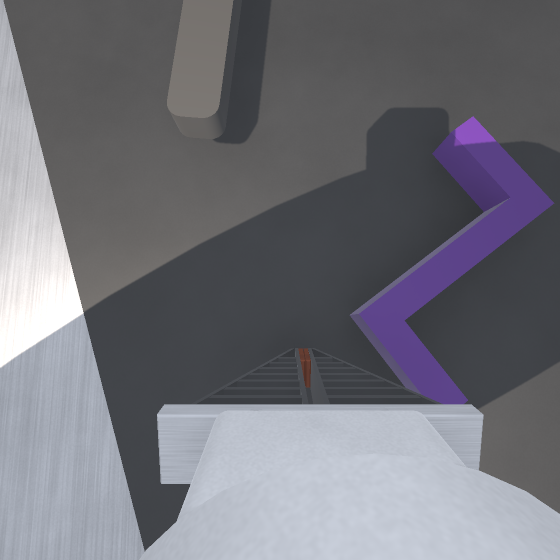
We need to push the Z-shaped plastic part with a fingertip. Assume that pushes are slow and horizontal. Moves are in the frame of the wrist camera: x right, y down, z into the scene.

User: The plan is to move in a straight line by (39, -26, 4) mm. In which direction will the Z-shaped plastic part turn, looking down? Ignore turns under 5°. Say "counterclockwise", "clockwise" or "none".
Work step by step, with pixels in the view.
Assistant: The push goes from (302, 360) to (381, 306).
In the view, it goes mostly right.
The center of mass is at (447, 261). Projected to the push's height, it's at (442, 263).
The push's line passes through the center of mass.
Pushing right, through the center of mass, slides it with almost no turn.
Answer: none
